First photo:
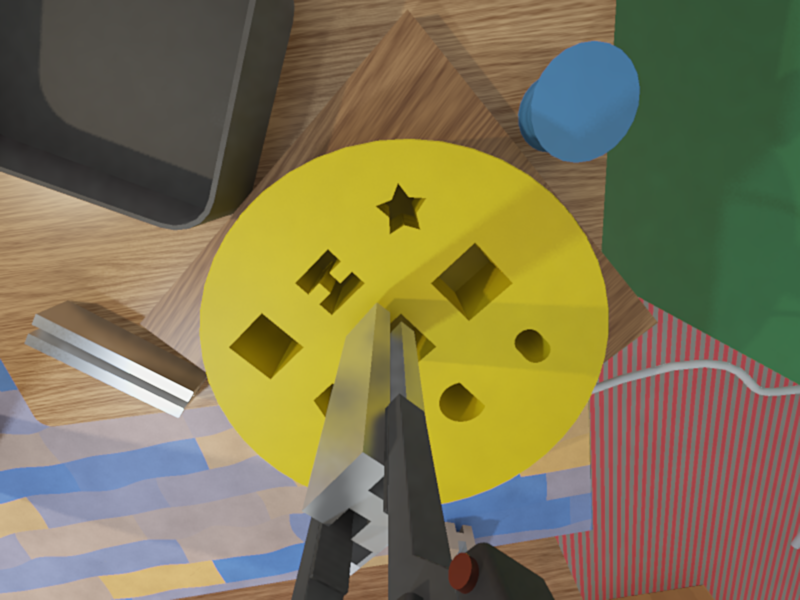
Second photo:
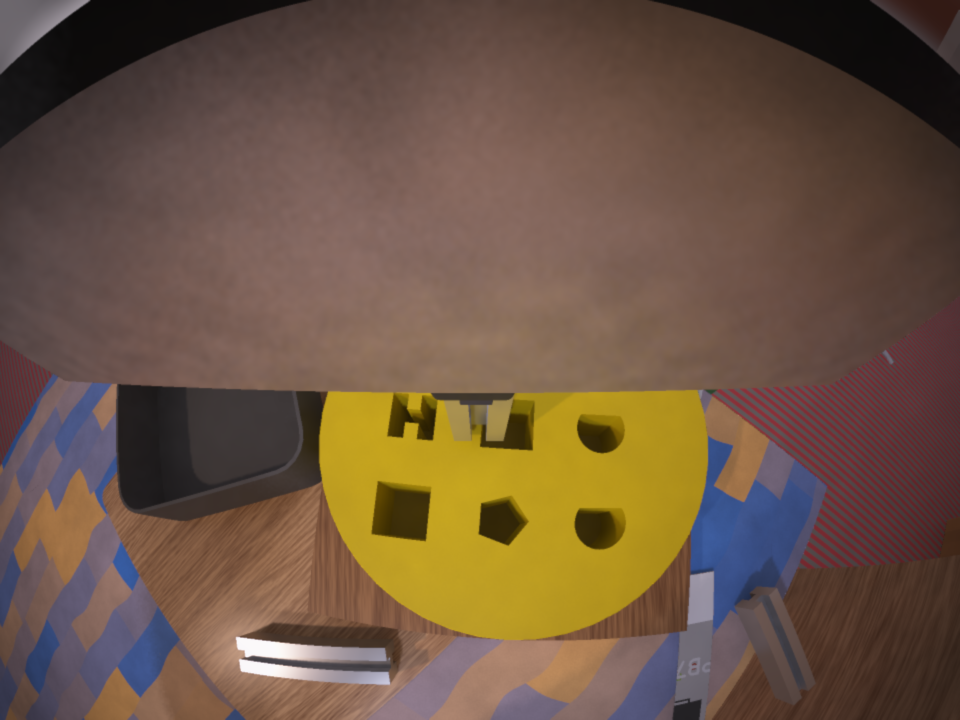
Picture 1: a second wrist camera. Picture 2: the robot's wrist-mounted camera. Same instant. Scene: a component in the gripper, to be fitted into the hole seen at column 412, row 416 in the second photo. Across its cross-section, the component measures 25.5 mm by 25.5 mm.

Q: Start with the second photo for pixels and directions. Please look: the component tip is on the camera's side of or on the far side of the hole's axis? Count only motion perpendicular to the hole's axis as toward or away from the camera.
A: Camera's side
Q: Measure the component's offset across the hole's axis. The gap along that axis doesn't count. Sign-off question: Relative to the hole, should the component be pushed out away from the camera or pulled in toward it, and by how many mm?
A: Out away from the camera, 13.2 mm
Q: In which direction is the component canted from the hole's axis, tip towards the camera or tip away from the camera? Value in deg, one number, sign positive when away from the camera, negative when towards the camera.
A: 0
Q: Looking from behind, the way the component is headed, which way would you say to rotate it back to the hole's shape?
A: Clockwise.
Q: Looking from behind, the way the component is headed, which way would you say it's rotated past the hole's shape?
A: Counterclockwise.
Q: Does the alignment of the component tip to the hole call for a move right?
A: No
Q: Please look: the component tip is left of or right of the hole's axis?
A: Right
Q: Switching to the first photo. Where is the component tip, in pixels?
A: [379, 334]
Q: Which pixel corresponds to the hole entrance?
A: [329, 283]
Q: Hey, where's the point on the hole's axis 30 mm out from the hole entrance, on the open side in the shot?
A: [319, 303]
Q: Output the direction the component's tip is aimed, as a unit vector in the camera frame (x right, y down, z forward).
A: [-0.02, -0.35, 0.94]
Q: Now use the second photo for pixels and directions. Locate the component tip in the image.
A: [478, 417]
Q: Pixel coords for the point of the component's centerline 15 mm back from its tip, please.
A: [478, 409]
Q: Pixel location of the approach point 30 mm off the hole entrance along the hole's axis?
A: [403, 398]
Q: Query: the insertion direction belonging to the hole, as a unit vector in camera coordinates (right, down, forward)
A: [0.00, 0.41, 0.91]
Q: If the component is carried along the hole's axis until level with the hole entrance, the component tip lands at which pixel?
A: [478, 421]
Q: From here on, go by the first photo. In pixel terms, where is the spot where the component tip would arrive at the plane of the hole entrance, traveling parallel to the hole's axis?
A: [380, 328]
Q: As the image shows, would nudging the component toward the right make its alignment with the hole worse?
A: Yes
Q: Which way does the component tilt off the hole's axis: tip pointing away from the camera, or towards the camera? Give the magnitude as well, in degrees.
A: 0°
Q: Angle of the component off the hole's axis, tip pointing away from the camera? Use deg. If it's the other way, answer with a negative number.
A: 0
